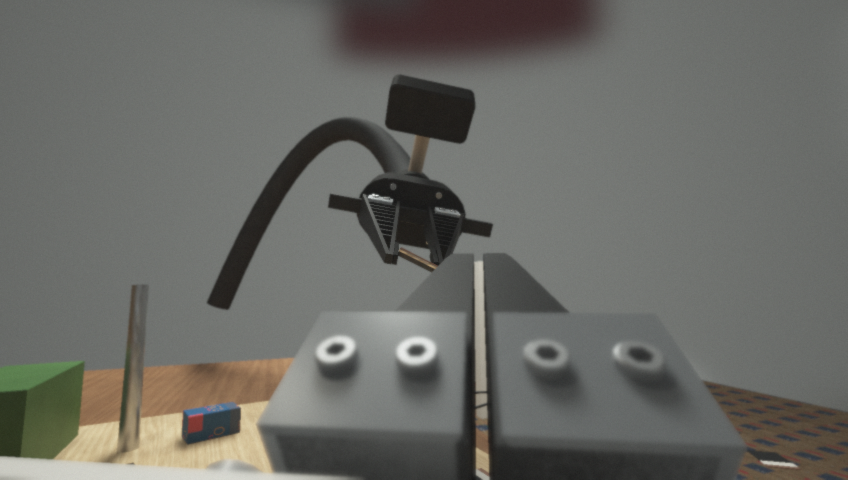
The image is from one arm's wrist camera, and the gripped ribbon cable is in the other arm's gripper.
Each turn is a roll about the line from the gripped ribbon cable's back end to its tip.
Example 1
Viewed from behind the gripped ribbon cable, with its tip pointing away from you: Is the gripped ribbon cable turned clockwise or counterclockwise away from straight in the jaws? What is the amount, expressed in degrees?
counterclockwise, 17°
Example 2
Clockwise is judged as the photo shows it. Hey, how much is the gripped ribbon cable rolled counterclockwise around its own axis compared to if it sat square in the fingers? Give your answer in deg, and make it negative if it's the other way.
-17
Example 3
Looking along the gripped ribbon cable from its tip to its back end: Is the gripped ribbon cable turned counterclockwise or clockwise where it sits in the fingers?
clockwise
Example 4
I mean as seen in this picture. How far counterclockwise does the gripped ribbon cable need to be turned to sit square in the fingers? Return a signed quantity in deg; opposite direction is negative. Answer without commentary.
17
